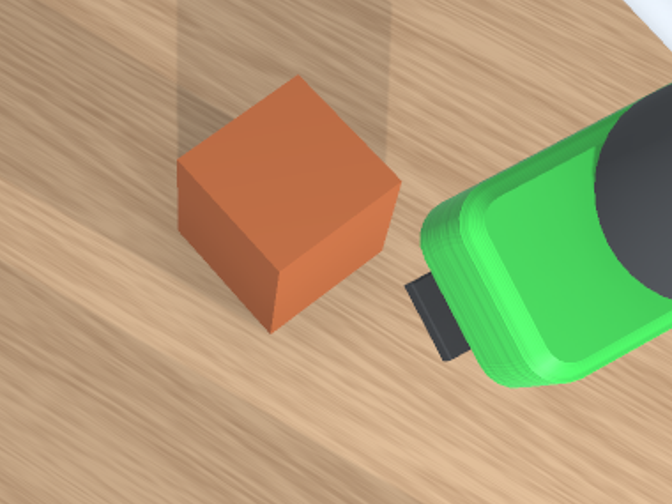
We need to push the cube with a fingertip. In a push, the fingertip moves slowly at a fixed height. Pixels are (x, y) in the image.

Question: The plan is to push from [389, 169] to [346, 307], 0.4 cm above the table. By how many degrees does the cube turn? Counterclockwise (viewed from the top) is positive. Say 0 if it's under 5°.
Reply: -41
